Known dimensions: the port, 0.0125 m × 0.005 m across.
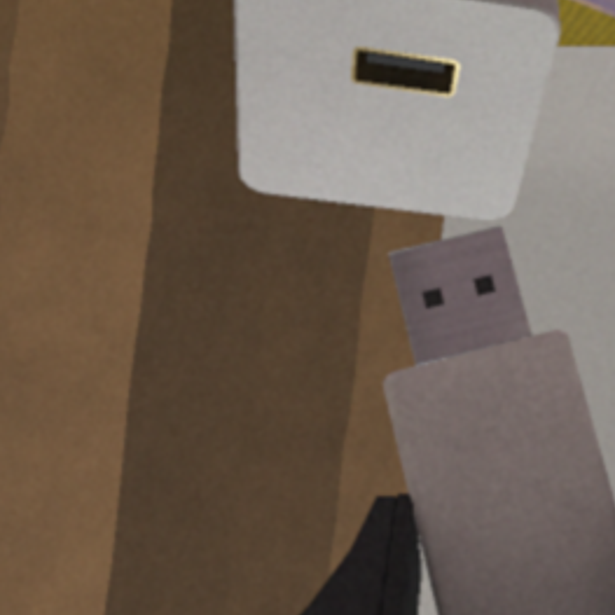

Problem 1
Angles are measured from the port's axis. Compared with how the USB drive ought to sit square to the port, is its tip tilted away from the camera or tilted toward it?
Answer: Toward it
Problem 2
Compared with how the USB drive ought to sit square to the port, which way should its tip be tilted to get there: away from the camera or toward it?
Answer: Away from the camera
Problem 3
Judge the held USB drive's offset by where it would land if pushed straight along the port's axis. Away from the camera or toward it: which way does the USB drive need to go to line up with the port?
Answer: away
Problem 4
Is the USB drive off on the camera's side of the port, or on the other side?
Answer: the camera's side
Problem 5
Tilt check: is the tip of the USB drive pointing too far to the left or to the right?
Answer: left
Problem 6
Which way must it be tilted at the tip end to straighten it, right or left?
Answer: right
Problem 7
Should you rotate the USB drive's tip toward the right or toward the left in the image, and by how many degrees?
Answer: Toward the right, 18°
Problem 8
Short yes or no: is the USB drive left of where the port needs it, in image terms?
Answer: No
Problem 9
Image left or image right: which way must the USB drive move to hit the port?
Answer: Image left
